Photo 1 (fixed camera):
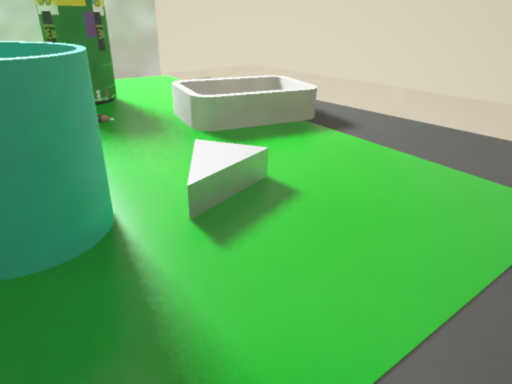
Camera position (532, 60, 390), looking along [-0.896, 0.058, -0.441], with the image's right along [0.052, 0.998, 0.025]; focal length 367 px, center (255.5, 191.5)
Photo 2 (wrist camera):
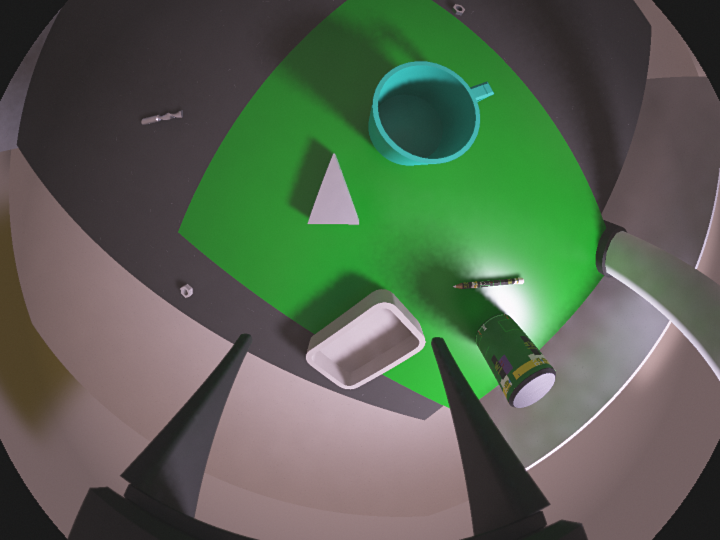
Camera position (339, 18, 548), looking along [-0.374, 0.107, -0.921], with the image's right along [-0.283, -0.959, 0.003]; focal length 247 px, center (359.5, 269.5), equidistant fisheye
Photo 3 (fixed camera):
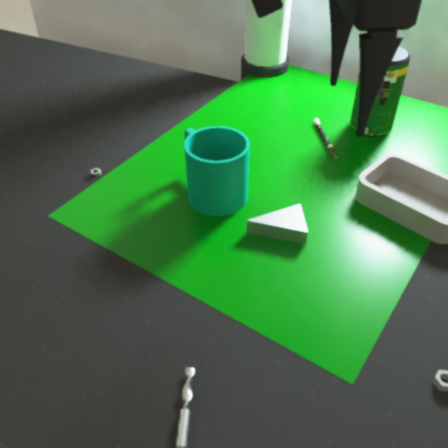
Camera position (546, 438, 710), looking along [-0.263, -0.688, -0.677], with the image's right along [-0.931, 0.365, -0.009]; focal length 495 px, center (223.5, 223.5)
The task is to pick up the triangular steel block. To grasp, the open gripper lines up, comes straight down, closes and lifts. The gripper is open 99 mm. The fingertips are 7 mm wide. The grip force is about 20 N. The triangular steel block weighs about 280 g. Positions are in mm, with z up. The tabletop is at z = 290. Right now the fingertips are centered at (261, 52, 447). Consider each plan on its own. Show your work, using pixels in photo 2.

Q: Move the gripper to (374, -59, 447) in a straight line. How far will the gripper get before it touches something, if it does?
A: Path of the gripper's tip: (339, 342) to (502, 69)
Height above the table: 157 mm to 157 mm
Nothing is in the way.
Answer: All the way

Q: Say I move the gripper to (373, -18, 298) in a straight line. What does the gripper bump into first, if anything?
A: Path of the gripper's tip: (339, 342) to (385, 129)
Height above the table: 157 mm to 8 mm
After 142 mm, a finger hits the mug at (451, 159).
Answer: The mug

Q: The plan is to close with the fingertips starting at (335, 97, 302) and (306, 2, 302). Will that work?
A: Open fingertips: (286, 199) and (384, 198)
Their height above the table: 12 mm
Way in: clear.
The fingers overlap it by 8 mm from their tips.
Width at the pads: 33 mm
Once gripped, the pads press on it about 20° from head-on.
Weight: about 280 g
Center of mass: (334, 199), 2 mm horizontally from the middle of where it's gripped
The pads can hold that.
Answer: Yes
